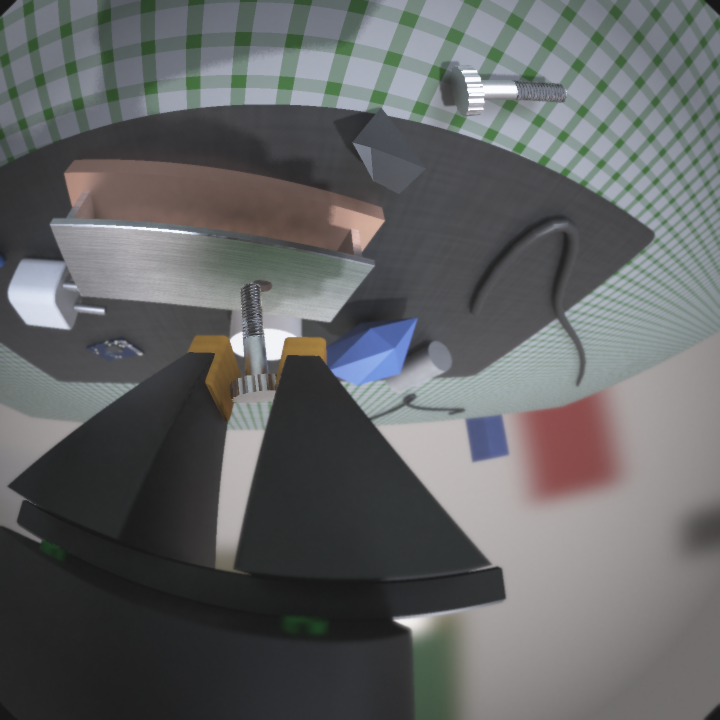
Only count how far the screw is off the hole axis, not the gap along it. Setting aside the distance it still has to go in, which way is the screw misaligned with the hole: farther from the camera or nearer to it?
Nearer
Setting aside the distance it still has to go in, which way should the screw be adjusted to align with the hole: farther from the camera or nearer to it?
Farther
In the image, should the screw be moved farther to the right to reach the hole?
Yes
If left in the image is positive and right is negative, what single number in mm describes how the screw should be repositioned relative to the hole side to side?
-3 mm
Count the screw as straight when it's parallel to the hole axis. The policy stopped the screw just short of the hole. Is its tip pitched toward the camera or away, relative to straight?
Its tip is pitched toward the camera.
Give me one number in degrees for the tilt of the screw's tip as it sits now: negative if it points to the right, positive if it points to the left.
+7°
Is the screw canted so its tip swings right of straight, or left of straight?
Left
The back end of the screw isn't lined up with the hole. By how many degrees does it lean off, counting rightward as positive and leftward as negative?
+7°
